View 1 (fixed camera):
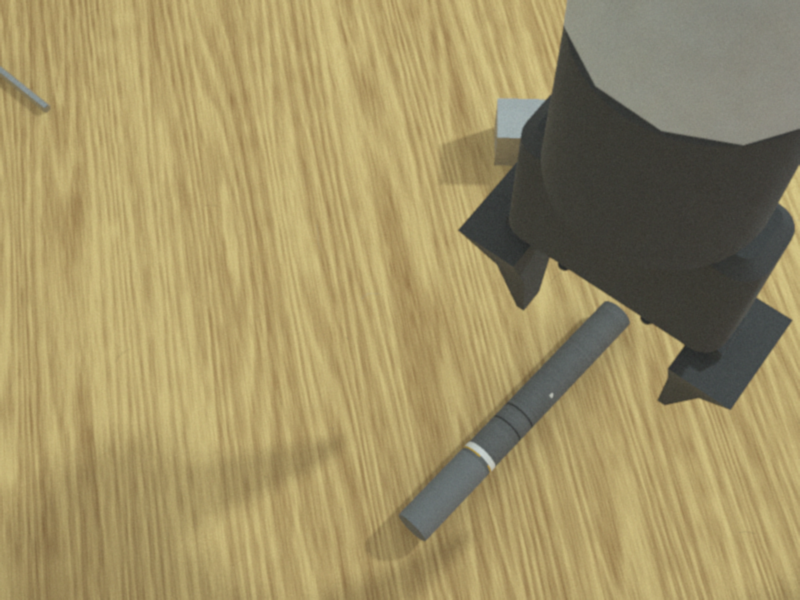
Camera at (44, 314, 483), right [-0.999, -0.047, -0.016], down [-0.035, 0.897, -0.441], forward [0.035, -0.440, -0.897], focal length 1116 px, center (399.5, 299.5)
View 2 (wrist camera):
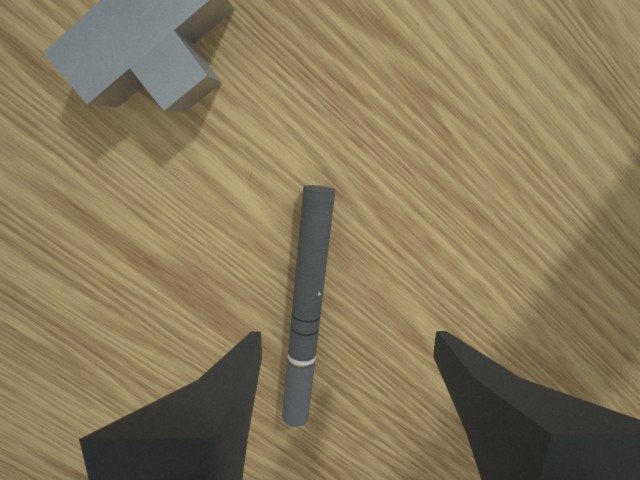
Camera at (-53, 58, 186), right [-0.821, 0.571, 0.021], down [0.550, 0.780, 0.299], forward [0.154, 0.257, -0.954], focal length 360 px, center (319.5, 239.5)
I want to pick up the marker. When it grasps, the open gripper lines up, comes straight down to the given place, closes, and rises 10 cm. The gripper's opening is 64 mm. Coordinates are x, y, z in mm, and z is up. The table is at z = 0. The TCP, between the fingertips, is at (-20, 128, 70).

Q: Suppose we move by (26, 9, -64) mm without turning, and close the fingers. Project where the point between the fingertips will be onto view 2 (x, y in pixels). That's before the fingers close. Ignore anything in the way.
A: (307, 311)

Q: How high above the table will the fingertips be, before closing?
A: 6 mm

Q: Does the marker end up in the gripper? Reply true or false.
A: true

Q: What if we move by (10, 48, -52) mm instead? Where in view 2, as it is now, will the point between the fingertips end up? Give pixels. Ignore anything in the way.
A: (372, 359)

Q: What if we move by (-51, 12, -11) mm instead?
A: (471, 282)

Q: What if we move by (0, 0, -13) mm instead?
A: (345, 324)

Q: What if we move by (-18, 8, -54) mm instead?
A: (377, 277)
